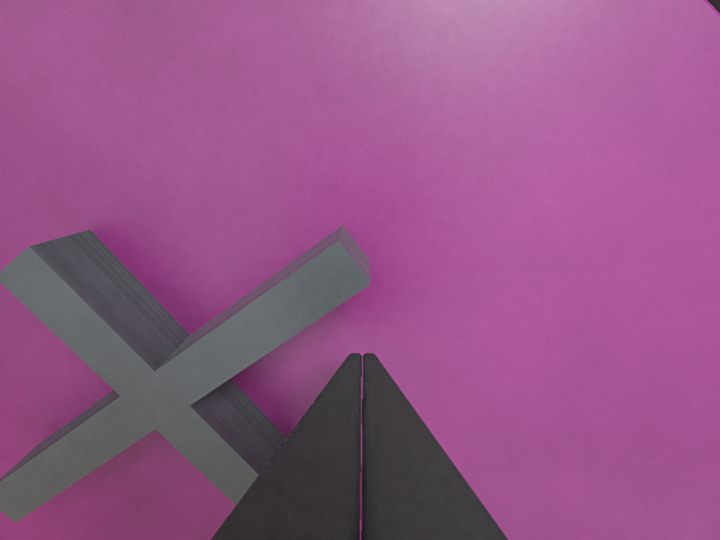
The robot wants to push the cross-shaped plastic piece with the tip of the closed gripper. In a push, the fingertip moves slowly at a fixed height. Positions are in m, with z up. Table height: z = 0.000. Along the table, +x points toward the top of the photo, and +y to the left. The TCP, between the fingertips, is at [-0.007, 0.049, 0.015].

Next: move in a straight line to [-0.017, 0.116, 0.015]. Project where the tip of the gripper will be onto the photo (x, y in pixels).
[154, 387]

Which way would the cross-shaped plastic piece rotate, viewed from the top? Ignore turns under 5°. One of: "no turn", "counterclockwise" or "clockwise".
no turn
